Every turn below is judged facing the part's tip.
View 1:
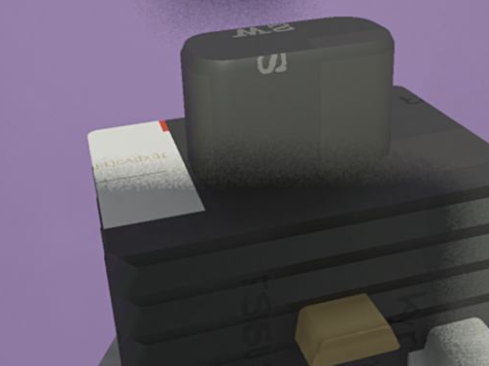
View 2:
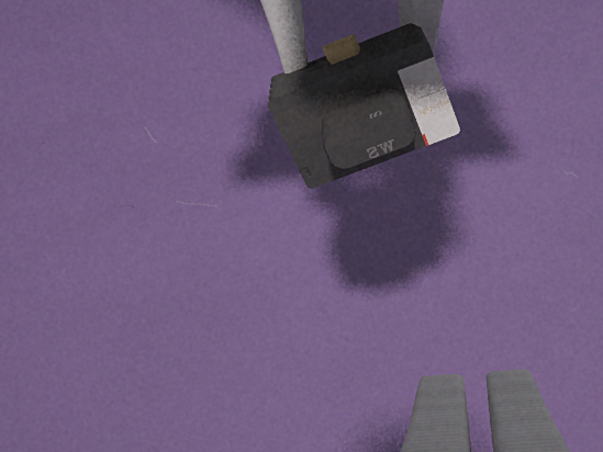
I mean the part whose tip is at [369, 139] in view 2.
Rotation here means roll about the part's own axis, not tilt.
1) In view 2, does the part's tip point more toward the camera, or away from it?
Toward
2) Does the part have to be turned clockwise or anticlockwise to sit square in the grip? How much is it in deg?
17 degrees clockwise
